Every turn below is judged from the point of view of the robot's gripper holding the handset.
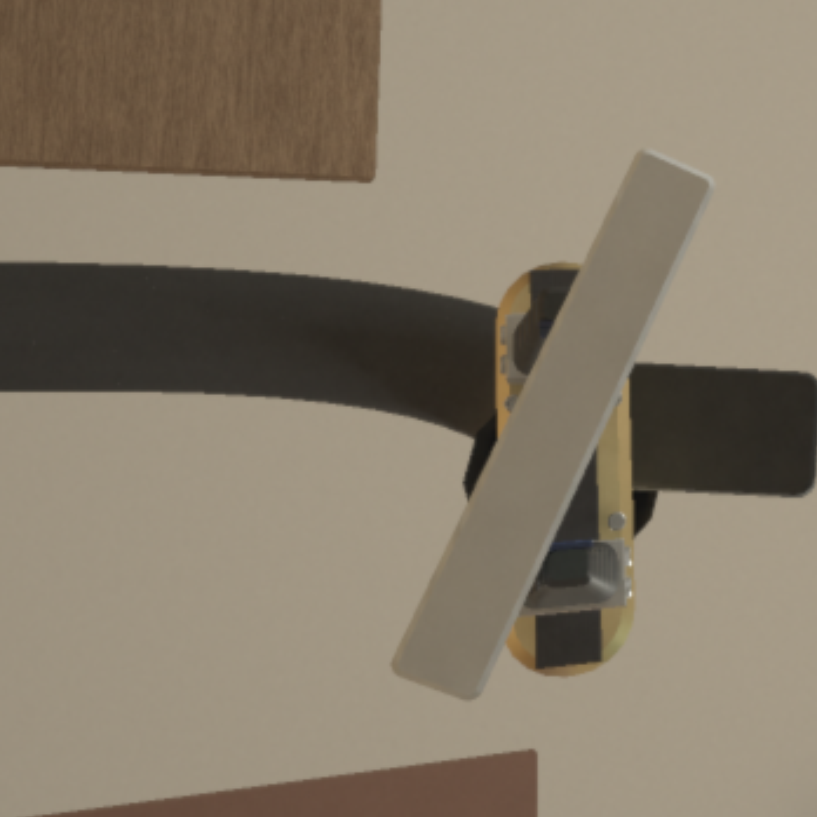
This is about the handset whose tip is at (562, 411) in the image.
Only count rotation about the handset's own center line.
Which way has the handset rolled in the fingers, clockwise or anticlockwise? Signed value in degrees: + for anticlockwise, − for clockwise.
26
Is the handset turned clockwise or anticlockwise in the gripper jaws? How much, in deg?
Anticlockwise, 26°
